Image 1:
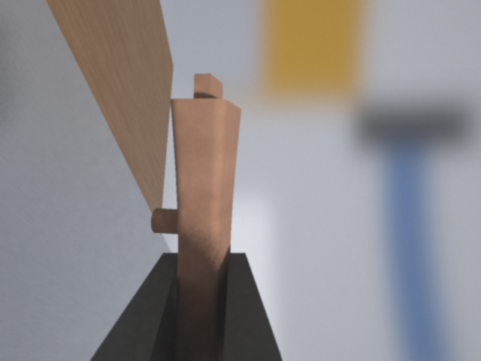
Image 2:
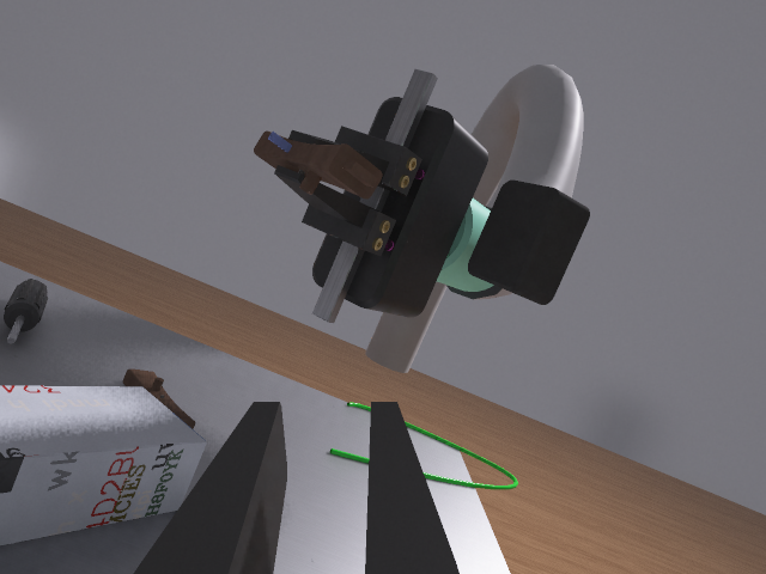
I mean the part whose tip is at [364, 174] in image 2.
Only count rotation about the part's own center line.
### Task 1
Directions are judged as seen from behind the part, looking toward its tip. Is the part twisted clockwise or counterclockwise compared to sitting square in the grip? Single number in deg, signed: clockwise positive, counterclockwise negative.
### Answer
-10

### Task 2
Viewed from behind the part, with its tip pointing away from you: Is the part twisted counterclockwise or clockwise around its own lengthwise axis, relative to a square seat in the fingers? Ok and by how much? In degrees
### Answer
10 deg counterclockwise

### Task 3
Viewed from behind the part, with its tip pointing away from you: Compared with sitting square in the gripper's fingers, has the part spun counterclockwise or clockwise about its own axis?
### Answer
counterclockwise
